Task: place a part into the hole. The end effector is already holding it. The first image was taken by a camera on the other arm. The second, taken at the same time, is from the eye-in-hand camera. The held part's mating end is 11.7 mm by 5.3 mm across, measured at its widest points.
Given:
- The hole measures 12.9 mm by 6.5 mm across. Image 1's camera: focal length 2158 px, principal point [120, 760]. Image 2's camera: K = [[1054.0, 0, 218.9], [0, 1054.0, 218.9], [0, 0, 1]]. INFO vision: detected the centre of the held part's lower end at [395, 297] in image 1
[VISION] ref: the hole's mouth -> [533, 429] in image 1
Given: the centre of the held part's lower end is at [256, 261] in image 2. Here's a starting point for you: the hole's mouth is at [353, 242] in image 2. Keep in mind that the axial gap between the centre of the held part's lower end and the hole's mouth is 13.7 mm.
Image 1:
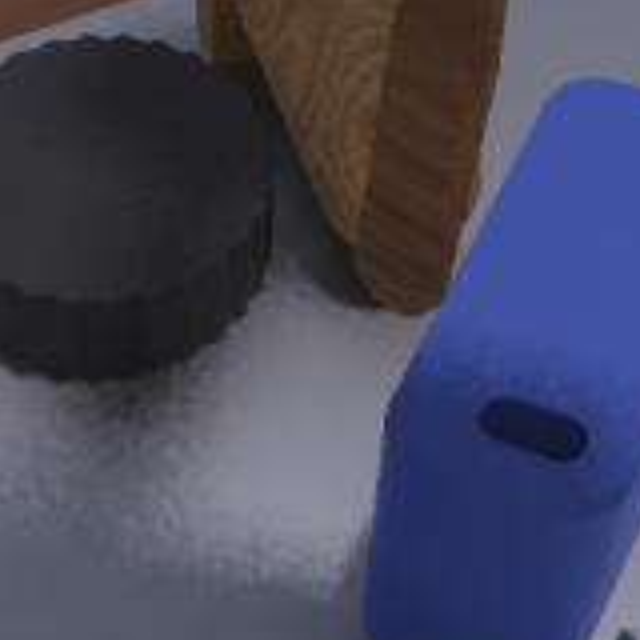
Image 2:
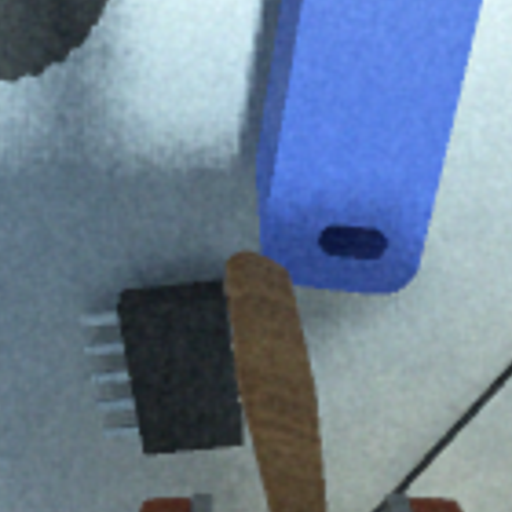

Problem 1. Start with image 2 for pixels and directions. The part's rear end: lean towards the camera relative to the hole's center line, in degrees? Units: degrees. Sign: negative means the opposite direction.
-1.5
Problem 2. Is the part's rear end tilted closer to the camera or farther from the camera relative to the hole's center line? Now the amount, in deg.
1.5 degrees farther
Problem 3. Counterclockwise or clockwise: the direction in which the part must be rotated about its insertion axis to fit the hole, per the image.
counterclockwise
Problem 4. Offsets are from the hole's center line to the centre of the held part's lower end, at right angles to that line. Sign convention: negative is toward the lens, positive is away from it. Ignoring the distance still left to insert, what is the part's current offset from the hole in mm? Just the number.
-6
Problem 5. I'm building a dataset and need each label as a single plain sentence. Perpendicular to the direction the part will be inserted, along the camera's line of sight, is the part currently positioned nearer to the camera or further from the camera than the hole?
It is positioned nearer to the camera.
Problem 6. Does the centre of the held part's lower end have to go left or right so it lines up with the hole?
right
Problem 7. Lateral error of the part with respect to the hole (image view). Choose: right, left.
Left
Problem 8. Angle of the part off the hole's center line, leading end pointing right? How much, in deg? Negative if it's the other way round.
-2.8
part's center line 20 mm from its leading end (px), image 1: [419, 176]
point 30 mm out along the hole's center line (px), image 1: [573, 255]
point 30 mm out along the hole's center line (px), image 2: [373, 325]
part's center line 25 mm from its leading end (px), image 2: [269, 339]
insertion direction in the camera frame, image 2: [0.01, -0.41, 0.91]
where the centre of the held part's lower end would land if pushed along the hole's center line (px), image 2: [254, 228]
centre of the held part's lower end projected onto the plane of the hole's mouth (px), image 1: [386, 373]
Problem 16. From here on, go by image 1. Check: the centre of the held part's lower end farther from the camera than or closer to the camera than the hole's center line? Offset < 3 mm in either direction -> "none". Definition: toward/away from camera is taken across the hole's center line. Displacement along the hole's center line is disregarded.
farther
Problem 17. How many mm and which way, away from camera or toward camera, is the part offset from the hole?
5 mm away from the camera.
